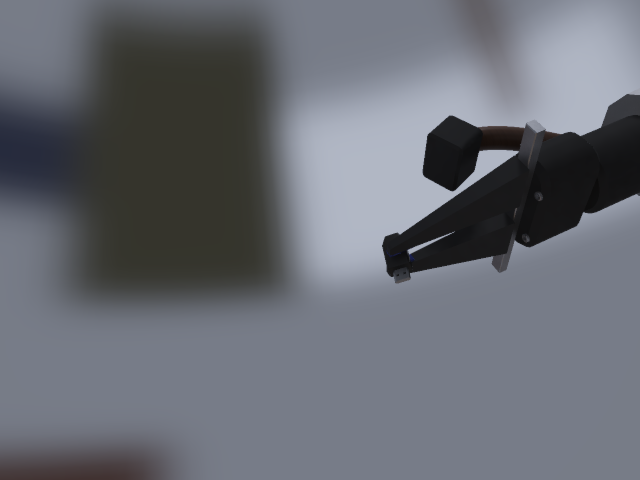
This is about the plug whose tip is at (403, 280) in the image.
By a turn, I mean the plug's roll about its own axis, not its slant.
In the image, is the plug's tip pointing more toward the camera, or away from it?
Toward
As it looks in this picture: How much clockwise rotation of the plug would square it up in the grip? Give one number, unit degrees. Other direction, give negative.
16
